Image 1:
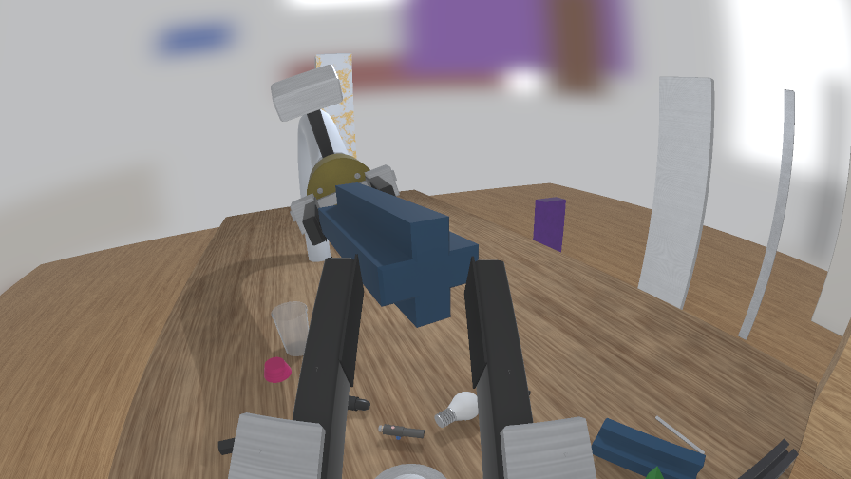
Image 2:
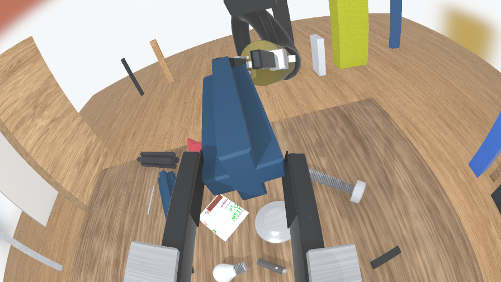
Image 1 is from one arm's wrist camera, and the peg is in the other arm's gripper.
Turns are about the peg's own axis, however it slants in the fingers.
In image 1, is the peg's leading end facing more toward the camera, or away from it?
Toward
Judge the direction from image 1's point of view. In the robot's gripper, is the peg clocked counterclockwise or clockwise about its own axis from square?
Clockwise
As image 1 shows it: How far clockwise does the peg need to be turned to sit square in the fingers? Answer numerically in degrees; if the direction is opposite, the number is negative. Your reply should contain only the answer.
-16
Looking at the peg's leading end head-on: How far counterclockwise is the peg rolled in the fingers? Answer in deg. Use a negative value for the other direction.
-16
